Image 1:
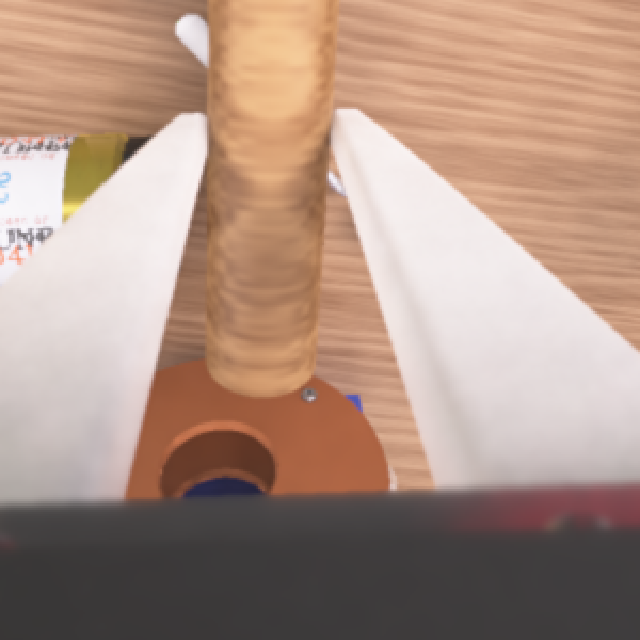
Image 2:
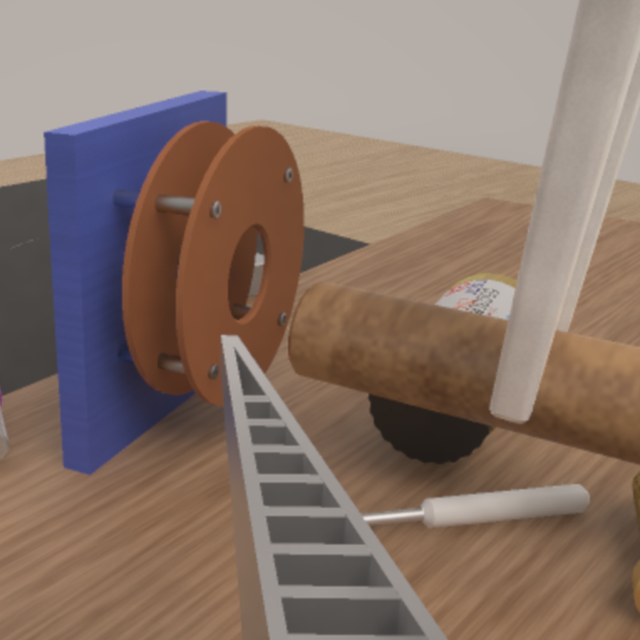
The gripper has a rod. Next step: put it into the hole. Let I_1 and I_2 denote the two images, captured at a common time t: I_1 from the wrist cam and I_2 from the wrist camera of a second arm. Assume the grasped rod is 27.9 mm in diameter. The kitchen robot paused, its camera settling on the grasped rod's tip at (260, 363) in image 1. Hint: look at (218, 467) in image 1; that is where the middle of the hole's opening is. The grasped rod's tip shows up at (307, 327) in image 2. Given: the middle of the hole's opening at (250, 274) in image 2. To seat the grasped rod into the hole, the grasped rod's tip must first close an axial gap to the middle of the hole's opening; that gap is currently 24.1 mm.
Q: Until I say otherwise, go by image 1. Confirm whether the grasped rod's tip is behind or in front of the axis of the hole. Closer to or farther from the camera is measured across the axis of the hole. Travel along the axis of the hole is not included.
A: Behind
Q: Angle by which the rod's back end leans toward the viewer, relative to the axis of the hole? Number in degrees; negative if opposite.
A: -1
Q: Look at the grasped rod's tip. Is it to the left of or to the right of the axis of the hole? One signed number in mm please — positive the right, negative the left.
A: 12.1
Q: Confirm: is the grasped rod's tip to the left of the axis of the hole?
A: No
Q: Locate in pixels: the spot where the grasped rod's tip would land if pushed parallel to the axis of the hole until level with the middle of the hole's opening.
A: (263, 436)
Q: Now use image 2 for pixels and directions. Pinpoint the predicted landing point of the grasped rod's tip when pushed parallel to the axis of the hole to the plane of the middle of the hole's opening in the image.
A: (232, 314)
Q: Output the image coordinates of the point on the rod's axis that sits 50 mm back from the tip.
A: (479, 368)
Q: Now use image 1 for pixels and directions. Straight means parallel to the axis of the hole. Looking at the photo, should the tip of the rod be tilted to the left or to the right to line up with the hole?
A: To the right.
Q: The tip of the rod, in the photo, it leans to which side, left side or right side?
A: left
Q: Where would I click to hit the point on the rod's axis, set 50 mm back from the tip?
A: (267, 183)
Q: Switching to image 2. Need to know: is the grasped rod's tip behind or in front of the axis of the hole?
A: In front
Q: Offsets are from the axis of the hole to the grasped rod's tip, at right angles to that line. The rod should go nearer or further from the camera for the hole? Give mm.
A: Further, 7.8 mm.
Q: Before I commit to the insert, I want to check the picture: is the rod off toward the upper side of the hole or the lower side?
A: It's off toward the lower side in the picture.
